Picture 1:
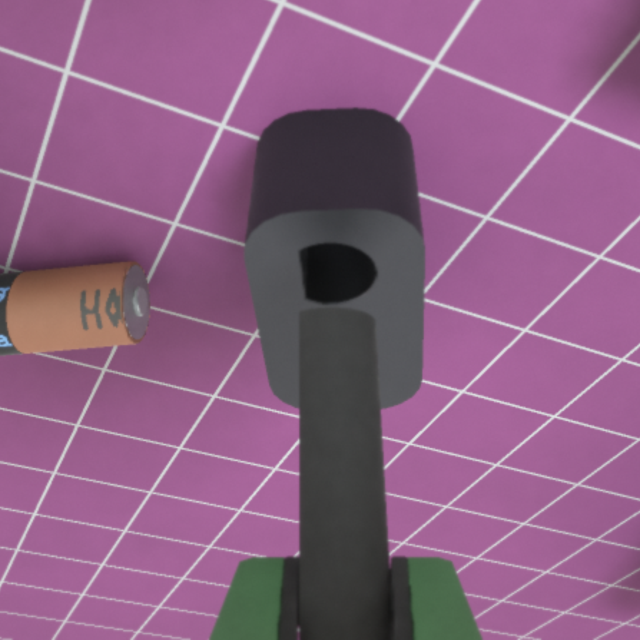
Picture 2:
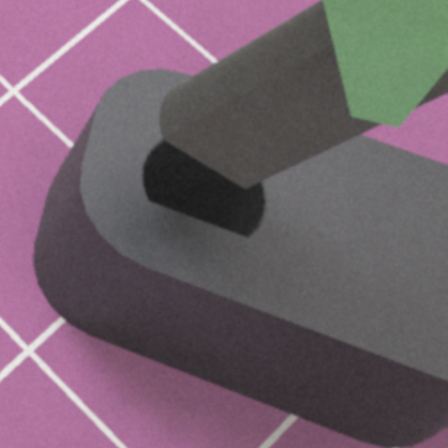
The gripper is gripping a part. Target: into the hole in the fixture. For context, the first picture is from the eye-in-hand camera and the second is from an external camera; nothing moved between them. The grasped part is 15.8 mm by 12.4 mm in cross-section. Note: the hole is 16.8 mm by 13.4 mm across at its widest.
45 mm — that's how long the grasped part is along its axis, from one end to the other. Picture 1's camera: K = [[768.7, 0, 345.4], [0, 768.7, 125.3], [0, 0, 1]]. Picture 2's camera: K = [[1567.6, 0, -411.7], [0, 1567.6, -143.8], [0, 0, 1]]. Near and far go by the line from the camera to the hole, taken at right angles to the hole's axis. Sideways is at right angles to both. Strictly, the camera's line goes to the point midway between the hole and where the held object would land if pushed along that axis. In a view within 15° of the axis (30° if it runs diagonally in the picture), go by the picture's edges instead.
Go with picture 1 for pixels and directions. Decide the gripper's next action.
Tilt the part's tail end 17° nearer to the camera, pivoting on its tip. Turn it 3° anticlockwise, as seen from its tail end. Shift the part 3 mm further from the camera. Then push it straight in.
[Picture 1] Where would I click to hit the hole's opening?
(330,275)
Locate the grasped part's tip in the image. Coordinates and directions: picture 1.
(328,324)
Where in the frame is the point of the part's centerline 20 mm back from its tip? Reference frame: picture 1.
(331,453)
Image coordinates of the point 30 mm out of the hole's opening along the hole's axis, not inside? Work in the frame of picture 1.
(329,429)
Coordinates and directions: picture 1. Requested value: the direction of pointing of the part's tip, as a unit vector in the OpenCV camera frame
[-0.03, -0.83, 0.56]
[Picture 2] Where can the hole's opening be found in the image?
(204,187)
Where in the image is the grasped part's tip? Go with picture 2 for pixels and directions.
(211,136)
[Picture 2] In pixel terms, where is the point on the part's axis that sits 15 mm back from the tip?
(283,97)
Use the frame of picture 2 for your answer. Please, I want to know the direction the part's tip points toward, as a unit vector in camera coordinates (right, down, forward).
[-0.29, 0.48, 0.83]
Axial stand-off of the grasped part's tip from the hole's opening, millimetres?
13 mm
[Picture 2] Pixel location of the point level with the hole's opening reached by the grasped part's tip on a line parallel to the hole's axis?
(179,178)
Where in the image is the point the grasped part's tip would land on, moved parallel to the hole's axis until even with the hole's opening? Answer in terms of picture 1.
(328,262)
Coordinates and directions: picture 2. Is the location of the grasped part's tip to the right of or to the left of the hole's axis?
Left
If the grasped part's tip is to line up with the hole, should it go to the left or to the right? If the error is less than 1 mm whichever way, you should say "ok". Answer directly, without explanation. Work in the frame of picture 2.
Right
